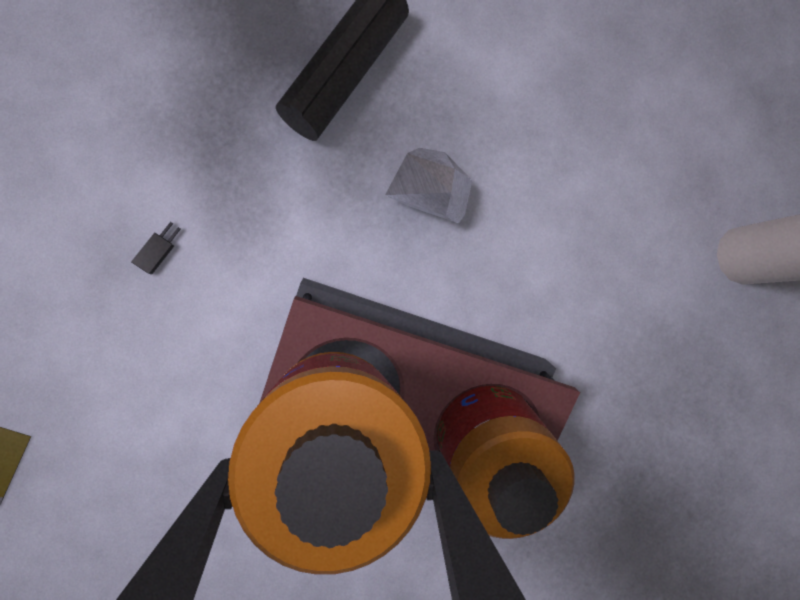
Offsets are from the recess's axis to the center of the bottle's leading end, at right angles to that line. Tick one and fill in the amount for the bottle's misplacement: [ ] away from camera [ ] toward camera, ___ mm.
Toward camera, 6 mm

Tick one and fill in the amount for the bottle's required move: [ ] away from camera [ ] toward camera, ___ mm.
Away from camera, 6 mm

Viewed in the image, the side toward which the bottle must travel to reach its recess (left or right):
Right

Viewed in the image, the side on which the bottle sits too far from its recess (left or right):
Left

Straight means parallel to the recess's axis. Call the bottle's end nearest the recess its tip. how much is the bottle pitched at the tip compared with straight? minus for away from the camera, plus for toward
-16°

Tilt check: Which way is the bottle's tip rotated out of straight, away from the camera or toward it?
The tip is rotated 16° away from the camera.

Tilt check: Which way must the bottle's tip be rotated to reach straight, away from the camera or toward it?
The tip must be rotated 16° toward the camera.
